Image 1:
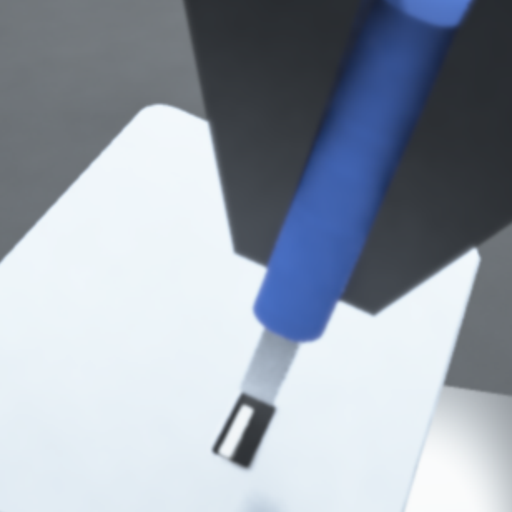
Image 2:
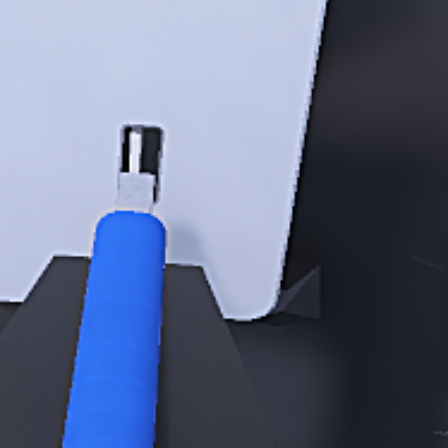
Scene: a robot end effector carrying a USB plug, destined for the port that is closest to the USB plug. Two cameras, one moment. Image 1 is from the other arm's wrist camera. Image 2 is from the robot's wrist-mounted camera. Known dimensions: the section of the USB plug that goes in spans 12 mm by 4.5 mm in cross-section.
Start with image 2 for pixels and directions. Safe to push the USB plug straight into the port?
Yes. It's lined up and straight, so slide it straight in.
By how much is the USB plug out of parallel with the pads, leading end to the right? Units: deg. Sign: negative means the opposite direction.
0
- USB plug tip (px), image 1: x=269, y=369
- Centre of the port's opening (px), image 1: x=244, y=429
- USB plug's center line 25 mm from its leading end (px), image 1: x=338, y=206
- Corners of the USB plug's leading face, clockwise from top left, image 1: x=267, y=334, x=300, y=349, x=272, y=406, x=237, y=390
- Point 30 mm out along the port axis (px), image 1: x=321, y=244
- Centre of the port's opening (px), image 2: x=140, y=165
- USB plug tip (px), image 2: x=135, y=208
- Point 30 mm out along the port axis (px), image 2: x=124, y=309
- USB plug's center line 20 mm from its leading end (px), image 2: x=124, y=311
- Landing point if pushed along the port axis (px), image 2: x=140, y=164
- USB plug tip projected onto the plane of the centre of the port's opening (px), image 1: x=244, y=428
